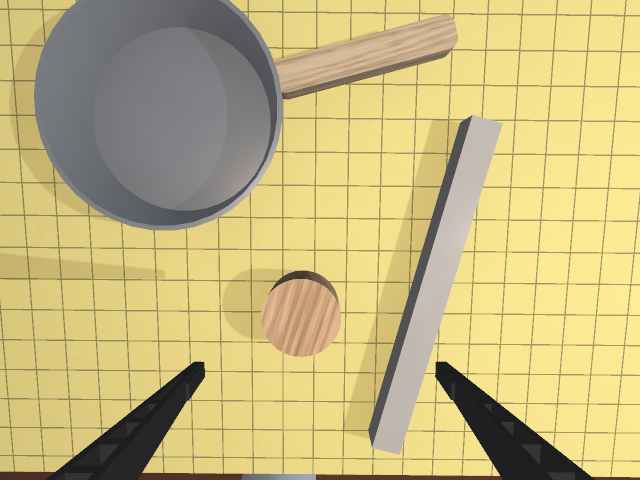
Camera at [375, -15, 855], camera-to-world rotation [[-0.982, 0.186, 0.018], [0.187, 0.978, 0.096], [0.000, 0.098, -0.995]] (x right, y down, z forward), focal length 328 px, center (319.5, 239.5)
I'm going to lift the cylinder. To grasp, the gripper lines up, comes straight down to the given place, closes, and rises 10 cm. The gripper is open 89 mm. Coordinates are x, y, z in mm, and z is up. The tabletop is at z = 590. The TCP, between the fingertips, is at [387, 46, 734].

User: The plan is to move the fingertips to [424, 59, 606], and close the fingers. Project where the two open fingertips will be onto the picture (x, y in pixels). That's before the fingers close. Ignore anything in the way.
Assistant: [219, 314] and [334, 313]

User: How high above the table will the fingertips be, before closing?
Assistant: 16 mm

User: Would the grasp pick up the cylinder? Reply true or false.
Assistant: false

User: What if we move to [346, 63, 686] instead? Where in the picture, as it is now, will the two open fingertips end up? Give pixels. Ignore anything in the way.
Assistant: [317, 342] and [484, 342]

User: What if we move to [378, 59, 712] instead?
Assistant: [246, 370] and [441, 370]
